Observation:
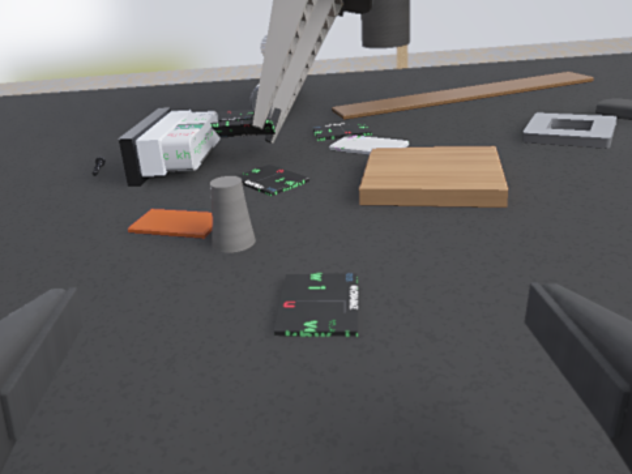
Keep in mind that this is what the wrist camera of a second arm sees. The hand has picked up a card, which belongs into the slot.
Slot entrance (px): (210, 130)
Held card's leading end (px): (215, 130)
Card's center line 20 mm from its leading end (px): (251, 128)
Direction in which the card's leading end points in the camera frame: [-0.99, 0.05, 0.12]
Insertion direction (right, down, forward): [-0.98, 0.03, 0.20]
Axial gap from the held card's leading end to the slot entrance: 5.0 mm
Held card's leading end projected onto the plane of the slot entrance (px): (206, 131)
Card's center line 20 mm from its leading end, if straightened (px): (250, 128)
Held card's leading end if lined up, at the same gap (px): (219, 130)

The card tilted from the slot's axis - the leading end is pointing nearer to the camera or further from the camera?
Nearer

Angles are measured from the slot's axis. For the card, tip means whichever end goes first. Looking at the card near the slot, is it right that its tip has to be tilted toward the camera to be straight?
No

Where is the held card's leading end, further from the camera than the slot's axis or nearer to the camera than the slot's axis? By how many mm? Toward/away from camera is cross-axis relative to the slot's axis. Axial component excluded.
Unclear from this view: probably between 12.0 mm nearer and 0.0 mm. A closer look or another angle would help.

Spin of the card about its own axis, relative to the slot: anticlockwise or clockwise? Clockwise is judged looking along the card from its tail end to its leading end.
Clockwise
